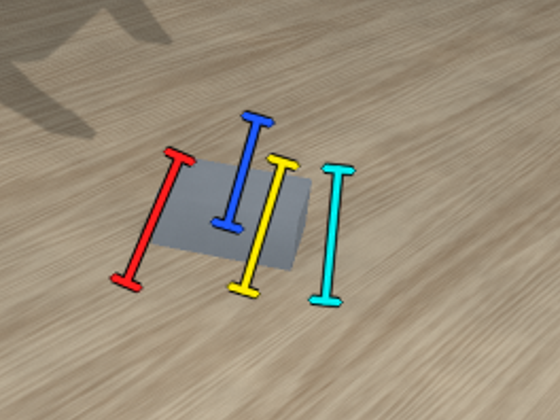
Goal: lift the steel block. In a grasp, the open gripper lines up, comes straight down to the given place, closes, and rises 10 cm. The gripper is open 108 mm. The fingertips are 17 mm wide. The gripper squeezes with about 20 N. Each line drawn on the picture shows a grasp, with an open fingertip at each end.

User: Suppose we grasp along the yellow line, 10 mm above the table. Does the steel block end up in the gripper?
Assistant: Yes
